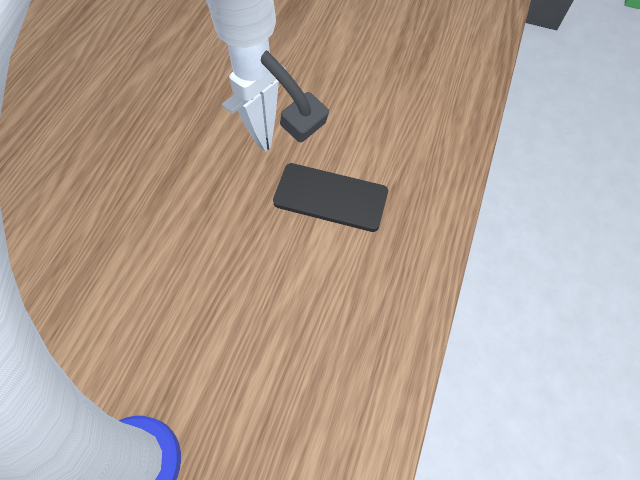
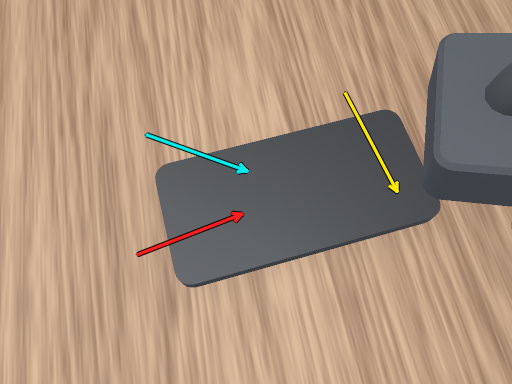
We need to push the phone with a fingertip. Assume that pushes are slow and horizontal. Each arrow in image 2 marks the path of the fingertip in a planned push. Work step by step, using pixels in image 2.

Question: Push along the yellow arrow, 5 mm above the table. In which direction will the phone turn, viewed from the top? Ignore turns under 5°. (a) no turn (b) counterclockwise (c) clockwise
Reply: Center of mass: (295, 192)
Path: (345, 93) to (397, 191)
Looking along the push, its line passes 53 mm left of the center of mass.
Pushing on the left turns it clockwise.
Answer: c
